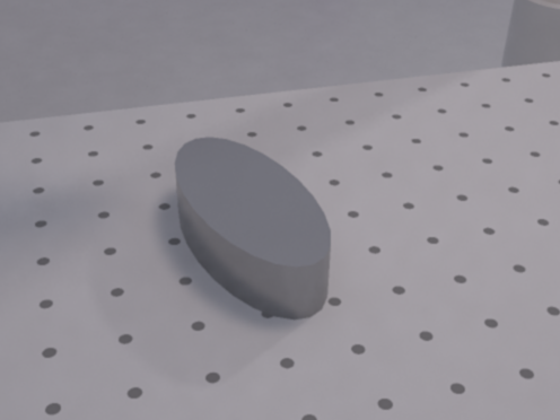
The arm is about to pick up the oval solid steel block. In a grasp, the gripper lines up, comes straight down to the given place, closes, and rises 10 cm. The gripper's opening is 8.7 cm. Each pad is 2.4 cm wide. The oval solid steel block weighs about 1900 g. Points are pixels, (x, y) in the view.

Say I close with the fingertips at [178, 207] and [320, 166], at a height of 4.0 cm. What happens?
The fingers miss it, and close on air.
